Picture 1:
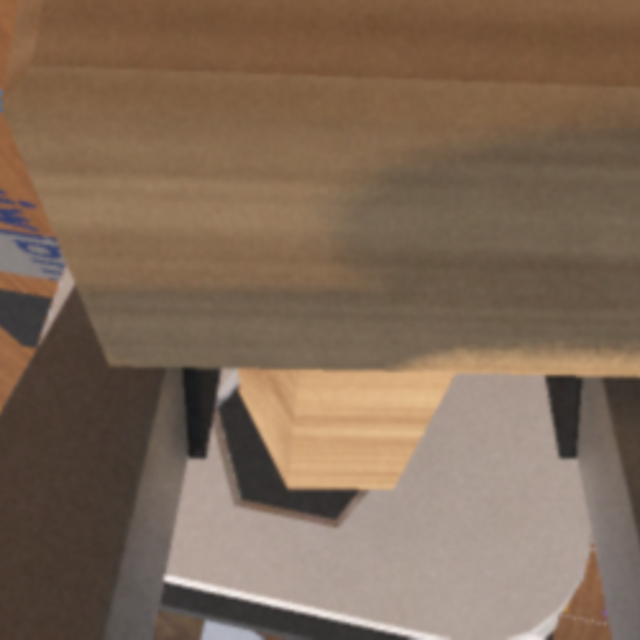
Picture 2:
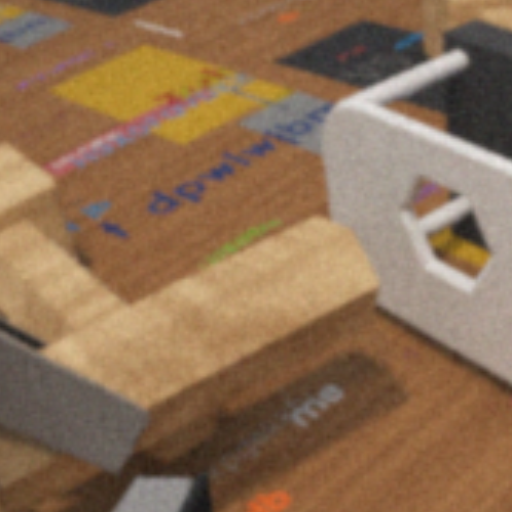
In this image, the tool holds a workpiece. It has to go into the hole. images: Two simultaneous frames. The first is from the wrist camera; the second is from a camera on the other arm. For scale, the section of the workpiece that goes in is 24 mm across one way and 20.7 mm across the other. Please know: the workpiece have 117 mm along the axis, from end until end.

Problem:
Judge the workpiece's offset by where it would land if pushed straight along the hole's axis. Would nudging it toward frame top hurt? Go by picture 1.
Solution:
No

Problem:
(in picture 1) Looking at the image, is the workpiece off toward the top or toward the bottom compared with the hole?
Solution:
It's off toward the bottom of the image.
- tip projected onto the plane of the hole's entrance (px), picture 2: (425, 222)

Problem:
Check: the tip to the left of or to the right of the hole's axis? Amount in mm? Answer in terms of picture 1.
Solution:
5 mm right

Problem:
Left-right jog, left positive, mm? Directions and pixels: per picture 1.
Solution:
5 mm
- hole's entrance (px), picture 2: (444, 234)
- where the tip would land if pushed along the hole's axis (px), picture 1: (346, 435)

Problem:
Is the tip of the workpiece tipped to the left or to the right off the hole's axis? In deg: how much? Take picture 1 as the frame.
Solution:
5° left
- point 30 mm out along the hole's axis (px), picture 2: (334, 300)
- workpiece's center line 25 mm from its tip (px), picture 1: (354, 339)
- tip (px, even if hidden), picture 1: (342, 395)
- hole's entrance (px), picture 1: (307, 422)
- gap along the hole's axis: 22 mm
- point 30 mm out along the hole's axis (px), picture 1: (293, 361)

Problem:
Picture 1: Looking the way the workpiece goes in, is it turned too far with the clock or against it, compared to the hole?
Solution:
Against it
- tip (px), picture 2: (347, 267)

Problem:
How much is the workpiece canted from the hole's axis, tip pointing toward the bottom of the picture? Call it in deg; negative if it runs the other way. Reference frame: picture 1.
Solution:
-1

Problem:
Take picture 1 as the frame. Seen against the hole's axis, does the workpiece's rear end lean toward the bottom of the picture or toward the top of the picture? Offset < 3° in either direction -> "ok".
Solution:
ok
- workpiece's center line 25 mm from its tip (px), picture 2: (241, 321)

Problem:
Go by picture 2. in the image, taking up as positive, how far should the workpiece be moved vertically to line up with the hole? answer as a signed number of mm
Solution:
-4 mm

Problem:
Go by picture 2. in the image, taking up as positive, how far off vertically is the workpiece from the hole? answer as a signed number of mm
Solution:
+4 mm
